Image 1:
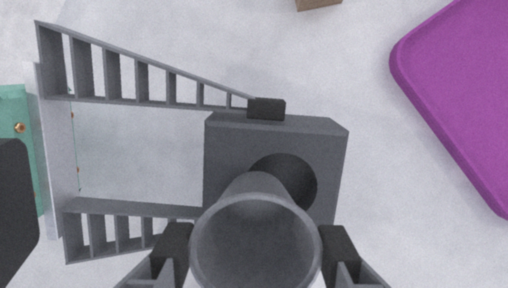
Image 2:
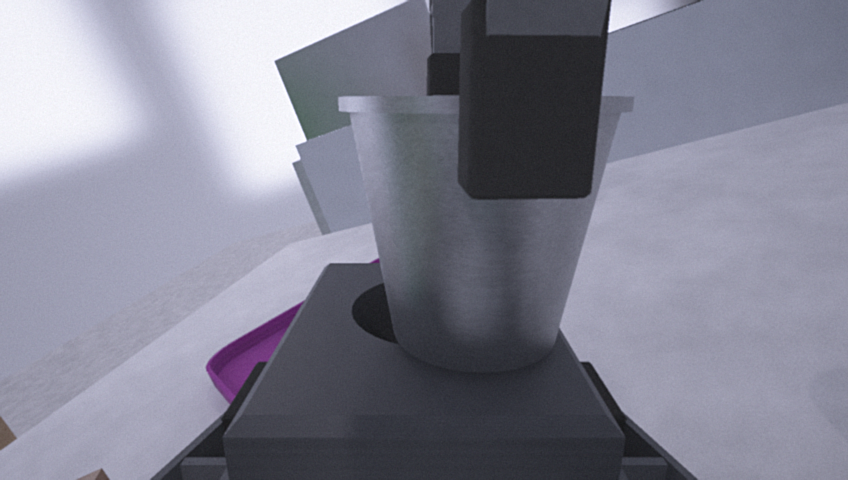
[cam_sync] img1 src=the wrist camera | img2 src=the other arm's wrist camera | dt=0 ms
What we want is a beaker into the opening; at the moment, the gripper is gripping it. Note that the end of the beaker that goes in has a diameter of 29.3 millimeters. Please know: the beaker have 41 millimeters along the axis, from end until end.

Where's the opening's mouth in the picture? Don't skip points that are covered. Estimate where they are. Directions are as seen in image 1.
(280,188)
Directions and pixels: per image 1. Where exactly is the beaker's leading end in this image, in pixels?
(256,200)
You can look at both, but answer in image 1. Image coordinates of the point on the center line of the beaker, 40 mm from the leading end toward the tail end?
(255,255)
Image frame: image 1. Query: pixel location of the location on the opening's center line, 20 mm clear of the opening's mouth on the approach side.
(284,209)
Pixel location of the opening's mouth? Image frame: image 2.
(436,305)
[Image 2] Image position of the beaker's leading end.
(473,327)
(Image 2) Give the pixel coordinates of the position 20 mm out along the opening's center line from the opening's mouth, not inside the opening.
(436,211)
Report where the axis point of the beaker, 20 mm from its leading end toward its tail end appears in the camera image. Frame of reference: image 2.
(476,223)
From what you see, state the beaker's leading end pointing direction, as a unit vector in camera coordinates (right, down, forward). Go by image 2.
[0.00, 0.96, 0.29]
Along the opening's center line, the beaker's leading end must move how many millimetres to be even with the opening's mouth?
0.6 mm
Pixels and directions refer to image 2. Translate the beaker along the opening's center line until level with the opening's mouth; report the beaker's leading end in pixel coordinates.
(473,330)
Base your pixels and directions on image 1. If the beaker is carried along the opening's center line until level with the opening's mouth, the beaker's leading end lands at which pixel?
(256,199)
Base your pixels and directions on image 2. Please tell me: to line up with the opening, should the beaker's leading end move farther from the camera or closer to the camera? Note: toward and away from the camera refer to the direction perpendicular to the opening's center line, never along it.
Farther
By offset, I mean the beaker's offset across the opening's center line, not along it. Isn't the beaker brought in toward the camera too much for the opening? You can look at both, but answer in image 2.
Yes
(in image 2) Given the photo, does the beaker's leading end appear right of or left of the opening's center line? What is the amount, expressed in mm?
Right, 7.4 mm
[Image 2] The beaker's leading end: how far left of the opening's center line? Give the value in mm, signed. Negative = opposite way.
-7.4
